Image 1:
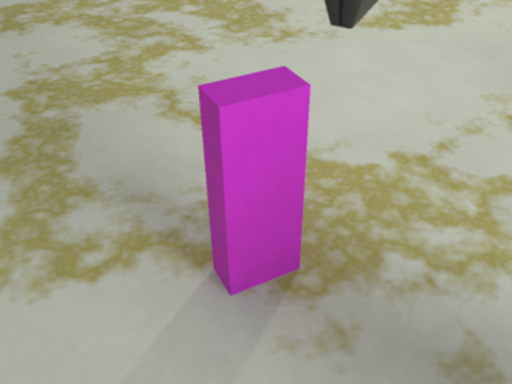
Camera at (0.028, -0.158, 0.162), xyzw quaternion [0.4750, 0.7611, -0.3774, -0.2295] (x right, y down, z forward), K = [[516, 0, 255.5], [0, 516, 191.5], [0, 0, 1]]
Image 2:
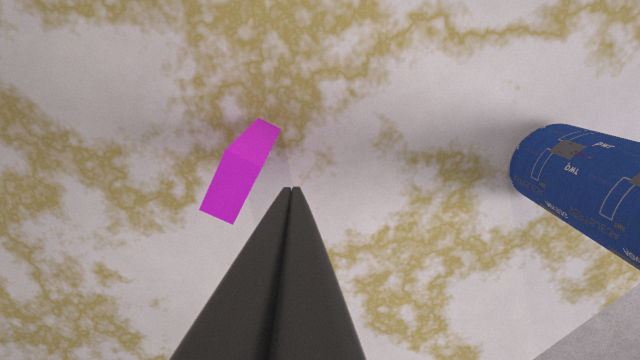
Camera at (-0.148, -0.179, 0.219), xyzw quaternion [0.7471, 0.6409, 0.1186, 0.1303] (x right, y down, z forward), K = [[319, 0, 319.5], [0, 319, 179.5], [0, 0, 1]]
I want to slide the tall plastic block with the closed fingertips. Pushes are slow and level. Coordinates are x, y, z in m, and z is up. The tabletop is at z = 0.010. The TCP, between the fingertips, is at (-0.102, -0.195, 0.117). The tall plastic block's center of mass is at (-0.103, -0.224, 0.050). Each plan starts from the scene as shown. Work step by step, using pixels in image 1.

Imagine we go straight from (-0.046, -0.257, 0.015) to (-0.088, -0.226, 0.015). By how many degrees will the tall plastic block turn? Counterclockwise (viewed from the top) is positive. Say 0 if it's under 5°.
Center of mass: (255, 189)
Path: (97, 336) to (236, 283)
Looking along the push, its line passes 0.008 m right of the center of mass.
Pushing on the right turns it counterclockwise.
Answer: 18

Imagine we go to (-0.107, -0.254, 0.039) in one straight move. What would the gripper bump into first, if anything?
Path of the gripper's tip: (355, 15) to (193, 186)
Height above the table: 0.107 m to 0.029 m
After 0.033 m, a finger hits the tall plastic block at (270, 95).
Answer: The tall plastic block
